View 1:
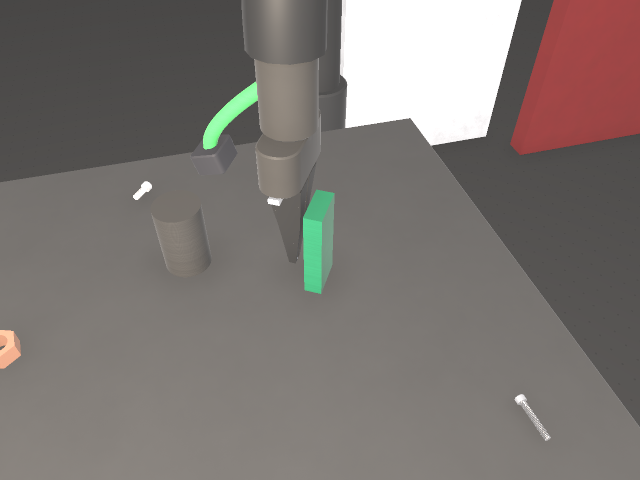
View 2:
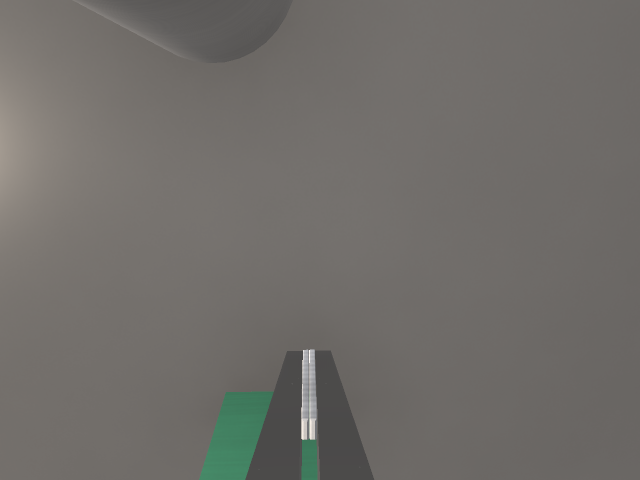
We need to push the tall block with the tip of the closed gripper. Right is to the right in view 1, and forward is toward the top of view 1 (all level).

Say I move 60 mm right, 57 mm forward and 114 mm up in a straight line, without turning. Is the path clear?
No.
